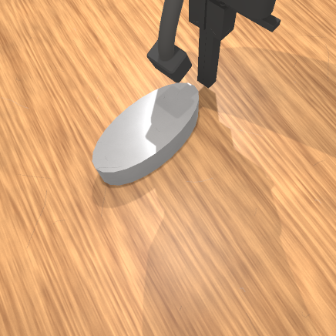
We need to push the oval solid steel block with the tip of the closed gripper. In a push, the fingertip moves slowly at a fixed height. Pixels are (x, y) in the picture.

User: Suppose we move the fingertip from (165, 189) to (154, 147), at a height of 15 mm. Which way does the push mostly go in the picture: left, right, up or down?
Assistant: up

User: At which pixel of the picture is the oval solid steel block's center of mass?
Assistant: (149, 132)

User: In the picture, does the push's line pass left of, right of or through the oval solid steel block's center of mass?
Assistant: Through it

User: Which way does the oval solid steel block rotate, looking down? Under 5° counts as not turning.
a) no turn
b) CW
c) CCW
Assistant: a
